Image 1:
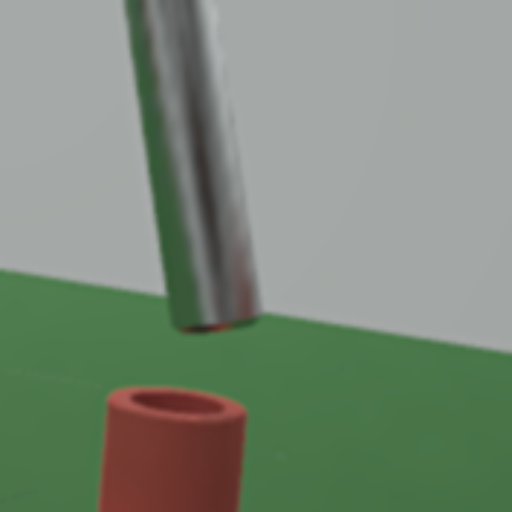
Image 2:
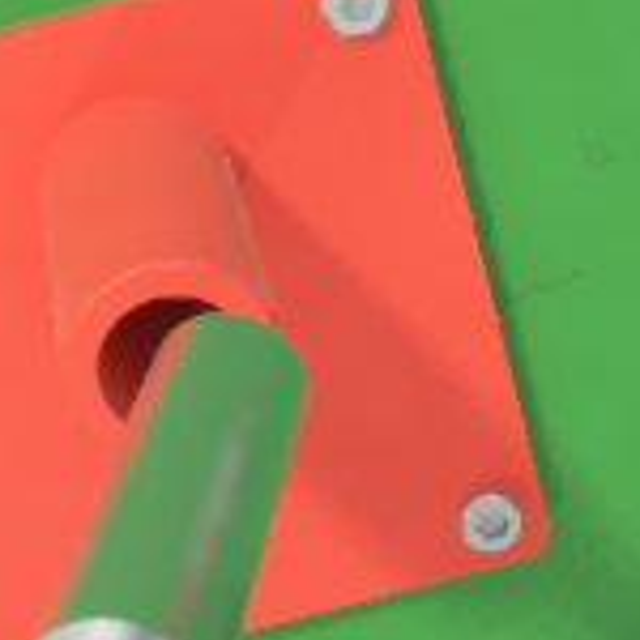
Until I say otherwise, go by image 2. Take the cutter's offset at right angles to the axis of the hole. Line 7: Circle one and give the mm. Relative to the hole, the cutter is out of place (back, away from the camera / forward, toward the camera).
Forward, toward the camera, 2.5 mm
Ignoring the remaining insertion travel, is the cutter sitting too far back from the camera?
No.
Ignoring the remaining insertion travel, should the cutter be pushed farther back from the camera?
Yes.
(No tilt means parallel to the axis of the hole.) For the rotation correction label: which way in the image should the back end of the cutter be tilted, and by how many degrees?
Right, 14°
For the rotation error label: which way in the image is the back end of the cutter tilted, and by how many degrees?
Left, 14°
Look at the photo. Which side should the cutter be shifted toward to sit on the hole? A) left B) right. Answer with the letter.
A
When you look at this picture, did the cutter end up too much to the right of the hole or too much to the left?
right
